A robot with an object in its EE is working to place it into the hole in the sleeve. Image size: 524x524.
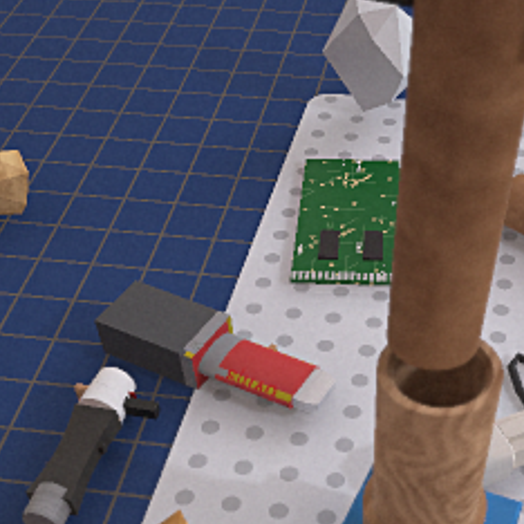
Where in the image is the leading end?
(431, 345)
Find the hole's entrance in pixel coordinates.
(439, 369)
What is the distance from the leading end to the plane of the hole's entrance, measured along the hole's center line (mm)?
1.7 mm
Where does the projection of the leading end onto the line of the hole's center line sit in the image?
(440, 361)
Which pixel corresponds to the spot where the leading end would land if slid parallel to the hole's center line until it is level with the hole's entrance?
(430, 353)
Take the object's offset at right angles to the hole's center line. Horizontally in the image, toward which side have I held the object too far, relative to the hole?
The left.
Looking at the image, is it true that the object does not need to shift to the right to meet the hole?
No
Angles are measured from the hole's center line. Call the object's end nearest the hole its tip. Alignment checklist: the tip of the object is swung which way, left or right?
left
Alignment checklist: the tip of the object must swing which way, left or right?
right
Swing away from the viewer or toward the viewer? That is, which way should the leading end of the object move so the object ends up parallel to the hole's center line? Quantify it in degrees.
0 degrees
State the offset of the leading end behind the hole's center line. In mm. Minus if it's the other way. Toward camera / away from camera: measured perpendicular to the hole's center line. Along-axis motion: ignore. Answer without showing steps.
3.9
